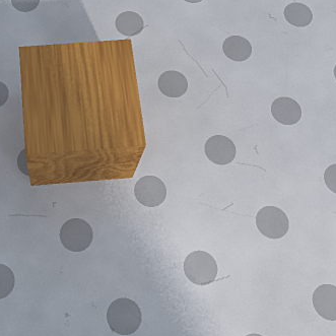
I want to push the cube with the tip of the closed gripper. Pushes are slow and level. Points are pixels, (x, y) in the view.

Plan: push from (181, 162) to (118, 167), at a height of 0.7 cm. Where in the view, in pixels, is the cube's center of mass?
(78, 115)

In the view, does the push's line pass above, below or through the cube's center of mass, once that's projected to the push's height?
Below it

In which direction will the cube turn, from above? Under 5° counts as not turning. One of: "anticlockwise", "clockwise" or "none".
clockwise
